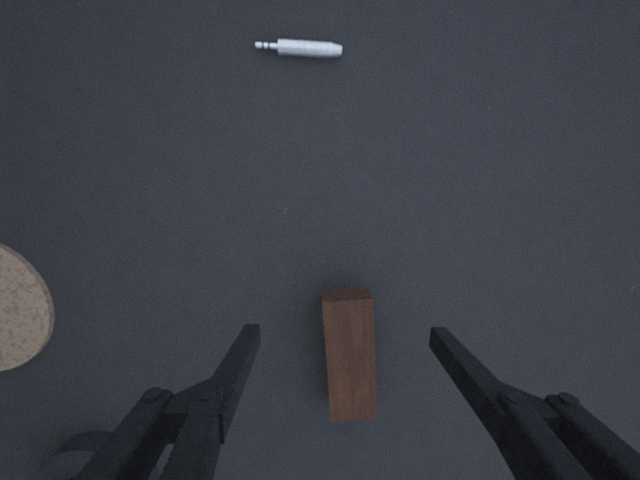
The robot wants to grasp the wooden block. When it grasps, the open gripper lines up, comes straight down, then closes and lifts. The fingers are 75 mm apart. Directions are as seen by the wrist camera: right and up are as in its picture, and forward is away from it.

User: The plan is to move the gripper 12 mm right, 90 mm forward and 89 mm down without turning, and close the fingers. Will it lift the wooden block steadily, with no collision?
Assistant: No

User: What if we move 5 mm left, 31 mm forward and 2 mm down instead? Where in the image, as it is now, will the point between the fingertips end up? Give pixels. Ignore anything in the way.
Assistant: (331, 319)
